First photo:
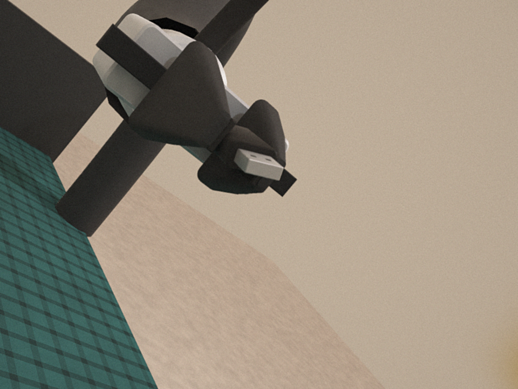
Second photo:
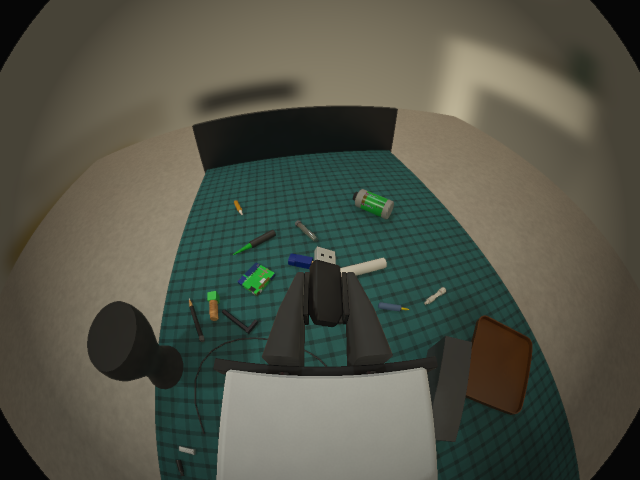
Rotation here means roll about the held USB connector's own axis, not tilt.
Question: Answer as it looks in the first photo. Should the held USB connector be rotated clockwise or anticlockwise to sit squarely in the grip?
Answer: Clockwise

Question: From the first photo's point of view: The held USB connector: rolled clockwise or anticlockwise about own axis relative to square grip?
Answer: Anticlockwise

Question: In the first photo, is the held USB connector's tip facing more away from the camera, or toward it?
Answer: Toward

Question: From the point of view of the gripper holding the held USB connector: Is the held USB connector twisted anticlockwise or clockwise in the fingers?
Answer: Clockwise
